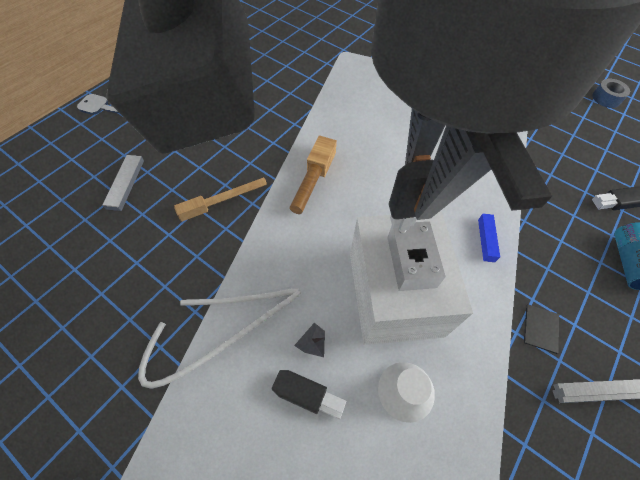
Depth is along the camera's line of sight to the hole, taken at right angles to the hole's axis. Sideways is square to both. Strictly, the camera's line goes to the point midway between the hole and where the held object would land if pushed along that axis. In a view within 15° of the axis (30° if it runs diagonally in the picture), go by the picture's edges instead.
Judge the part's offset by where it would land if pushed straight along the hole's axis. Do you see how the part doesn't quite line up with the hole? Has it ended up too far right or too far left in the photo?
It's ended up too far left.
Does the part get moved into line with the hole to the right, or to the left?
right
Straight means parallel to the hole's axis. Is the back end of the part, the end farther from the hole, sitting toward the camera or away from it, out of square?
Toward the camera
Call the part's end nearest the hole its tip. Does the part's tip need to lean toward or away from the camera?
It needs to lean toward the camera.
